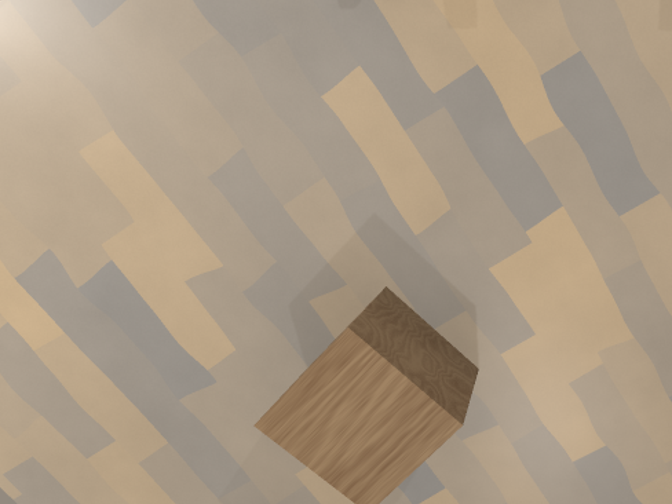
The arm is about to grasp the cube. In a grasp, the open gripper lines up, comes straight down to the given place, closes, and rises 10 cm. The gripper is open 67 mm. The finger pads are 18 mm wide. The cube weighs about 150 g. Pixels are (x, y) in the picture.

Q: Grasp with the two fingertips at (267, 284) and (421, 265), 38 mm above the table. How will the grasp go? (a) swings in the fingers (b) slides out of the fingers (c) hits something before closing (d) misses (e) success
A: d
